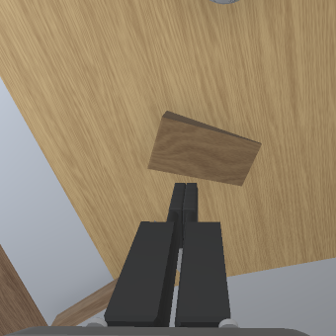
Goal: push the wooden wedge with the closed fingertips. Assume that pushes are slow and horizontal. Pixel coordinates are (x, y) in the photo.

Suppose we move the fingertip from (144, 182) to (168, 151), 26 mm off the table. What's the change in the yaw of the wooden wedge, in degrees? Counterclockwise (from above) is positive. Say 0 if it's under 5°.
-24

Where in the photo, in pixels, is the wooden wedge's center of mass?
(193, 149)

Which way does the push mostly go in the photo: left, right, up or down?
up
